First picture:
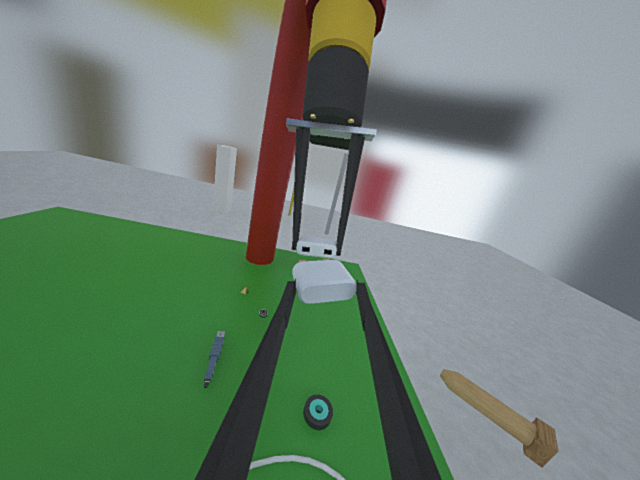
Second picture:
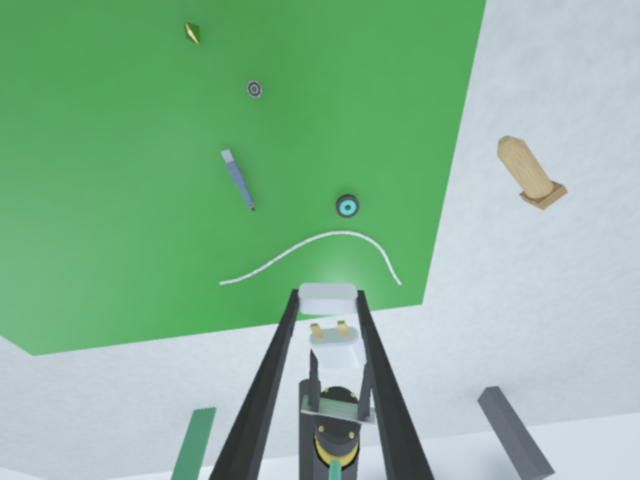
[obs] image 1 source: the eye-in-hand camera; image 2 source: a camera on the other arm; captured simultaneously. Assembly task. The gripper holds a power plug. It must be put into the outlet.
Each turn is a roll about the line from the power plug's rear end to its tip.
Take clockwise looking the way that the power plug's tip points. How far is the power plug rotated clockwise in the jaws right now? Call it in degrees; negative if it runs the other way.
3.2
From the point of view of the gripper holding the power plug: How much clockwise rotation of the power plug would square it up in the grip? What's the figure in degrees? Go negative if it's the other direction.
-3.2
